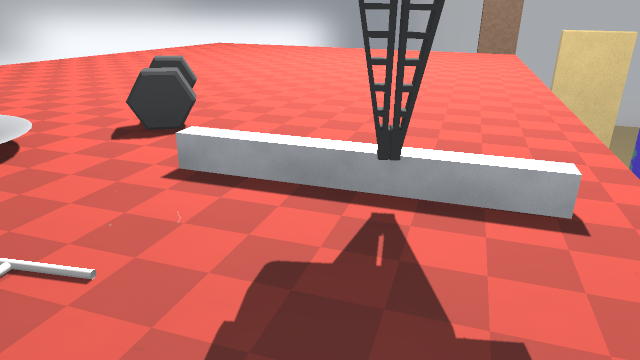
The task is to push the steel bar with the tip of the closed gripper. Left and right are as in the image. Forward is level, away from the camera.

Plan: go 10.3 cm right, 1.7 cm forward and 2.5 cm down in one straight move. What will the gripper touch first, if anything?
The steel bar
